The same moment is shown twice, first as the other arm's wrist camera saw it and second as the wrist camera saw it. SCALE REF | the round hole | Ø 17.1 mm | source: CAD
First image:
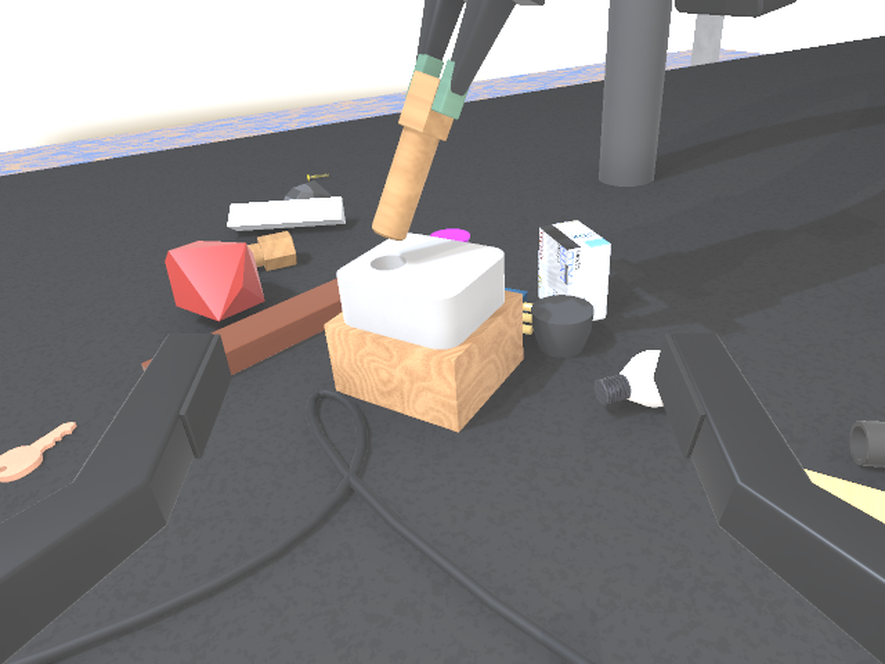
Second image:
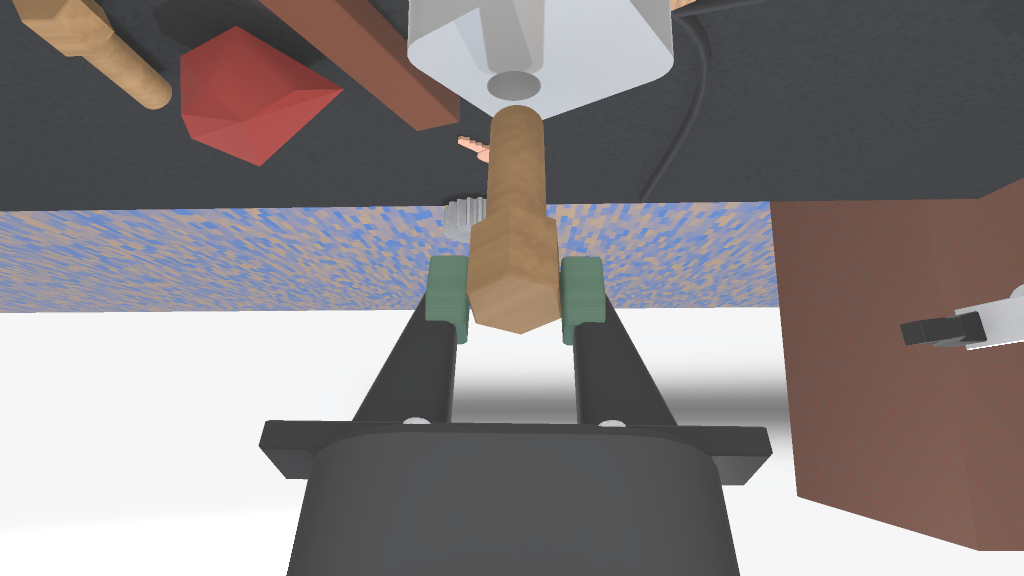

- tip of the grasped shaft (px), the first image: [388, 234]
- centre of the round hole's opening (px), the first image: [388, 262]
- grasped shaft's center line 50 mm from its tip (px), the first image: [424, 126]
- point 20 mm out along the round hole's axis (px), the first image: [383, 222]
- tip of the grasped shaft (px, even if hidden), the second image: [517, 125]
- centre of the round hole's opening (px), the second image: [513, 86]
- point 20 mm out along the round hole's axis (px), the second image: [514, 145]
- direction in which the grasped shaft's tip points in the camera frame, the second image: [0.02, -0.80, 0.60]
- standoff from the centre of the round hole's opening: 14 mm
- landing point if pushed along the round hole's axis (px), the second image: [516, 84]
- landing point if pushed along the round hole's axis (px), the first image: [391, 262]

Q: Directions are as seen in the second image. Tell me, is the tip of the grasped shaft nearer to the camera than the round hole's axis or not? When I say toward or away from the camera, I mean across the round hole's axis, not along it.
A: yes

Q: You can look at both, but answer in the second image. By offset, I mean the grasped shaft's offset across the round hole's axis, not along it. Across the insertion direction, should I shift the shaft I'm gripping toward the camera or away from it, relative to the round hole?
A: I should shift it away from the camera.

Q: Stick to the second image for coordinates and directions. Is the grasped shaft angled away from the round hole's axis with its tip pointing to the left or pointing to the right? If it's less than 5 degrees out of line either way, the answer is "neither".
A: neither

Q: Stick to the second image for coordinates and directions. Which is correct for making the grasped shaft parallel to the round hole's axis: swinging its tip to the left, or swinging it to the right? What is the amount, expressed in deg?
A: left, 1 degree

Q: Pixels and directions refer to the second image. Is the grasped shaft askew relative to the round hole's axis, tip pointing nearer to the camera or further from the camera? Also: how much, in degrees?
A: further, 26 degrees

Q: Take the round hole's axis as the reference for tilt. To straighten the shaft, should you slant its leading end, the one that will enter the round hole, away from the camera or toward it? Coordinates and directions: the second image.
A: toward
